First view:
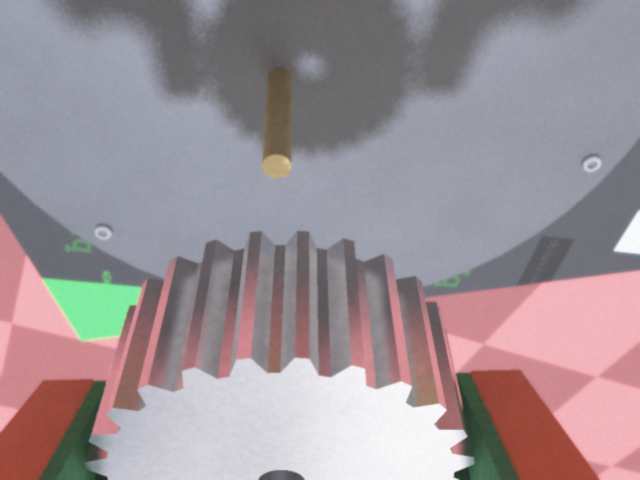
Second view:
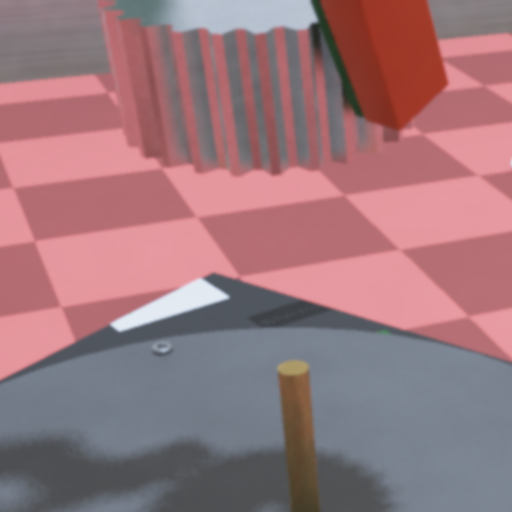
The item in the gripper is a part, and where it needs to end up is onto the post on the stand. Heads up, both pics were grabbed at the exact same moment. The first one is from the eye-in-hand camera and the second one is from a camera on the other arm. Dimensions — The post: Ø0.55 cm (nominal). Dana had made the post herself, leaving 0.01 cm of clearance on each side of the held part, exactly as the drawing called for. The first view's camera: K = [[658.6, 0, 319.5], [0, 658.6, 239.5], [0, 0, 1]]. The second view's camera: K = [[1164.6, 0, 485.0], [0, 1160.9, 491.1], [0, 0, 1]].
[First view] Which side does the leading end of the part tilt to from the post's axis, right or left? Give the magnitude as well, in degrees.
1 deg right
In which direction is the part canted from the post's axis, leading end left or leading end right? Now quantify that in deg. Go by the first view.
1 deg right
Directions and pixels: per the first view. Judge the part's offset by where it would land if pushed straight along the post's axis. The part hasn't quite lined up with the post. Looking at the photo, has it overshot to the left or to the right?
It has overshot to the right.
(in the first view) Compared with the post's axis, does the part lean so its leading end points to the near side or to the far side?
far side
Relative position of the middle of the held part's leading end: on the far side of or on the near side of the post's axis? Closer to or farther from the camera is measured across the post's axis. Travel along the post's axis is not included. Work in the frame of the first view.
far side
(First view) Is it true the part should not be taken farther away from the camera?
Yes
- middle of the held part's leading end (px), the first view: (286, 354)
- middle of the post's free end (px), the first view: (276, 166)
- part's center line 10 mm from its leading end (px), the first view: (284, 414)
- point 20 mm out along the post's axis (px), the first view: (273, 237)
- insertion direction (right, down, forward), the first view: [-0.03, -0.67, 0.74]
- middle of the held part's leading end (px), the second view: (271, 120)
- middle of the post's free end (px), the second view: (293, 367)
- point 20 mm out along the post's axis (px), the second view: (283, 262)
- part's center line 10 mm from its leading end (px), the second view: (264, 56)
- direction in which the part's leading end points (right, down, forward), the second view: [0.00, 0.80, 0.61]
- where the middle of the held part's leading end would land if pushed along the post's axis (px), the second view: (292, 360)
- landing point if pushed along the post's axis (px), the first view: (288, 174)
